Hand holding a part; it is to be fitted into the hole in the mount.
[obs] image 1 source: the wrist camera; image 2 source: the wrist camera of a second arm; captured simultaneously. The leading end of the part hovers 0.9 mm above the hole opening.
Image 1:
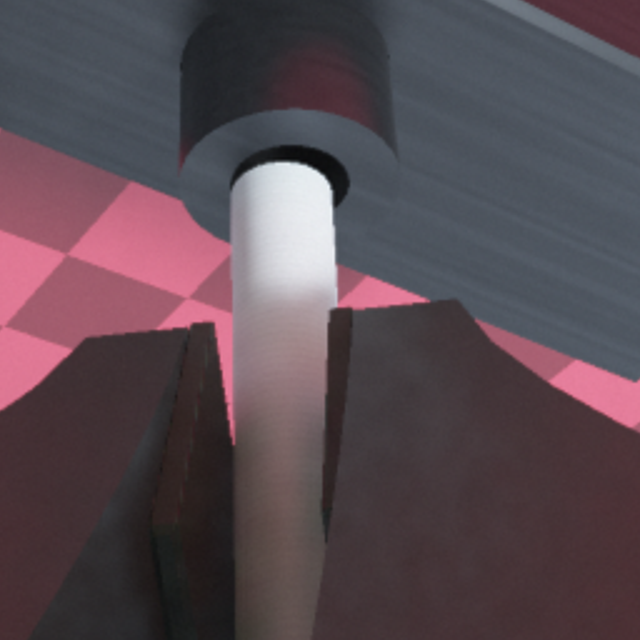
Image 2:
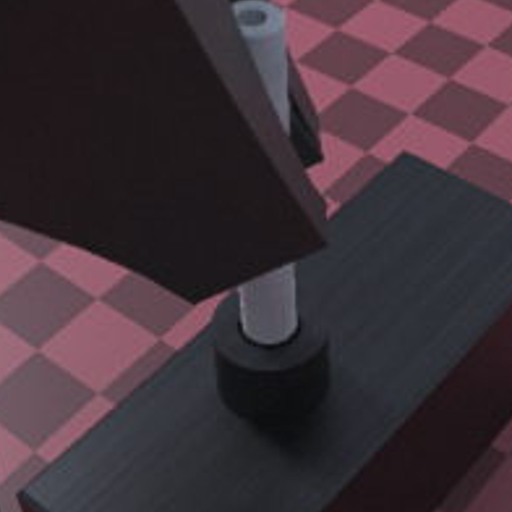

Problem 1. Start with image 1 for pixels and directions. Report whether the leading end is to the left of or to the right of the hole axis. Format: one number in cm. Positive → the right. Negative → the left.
-0.06
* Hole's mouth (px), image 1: [289, 184]
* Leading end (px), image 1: [281, 195]
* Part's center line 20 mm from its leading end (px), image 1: [290, 458]
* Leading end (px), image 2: [269, 323]
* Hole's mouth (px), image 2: [269, 324]
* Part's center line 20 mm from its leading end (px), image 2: [261, 204]
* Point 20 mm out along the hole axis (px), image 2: [262, 206]
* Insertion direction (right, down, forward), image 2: [-0.01, 0.74, 0.67]
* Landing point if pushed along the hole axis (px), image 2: [269, 327]
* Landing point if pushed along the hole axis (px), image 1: [280, 185]
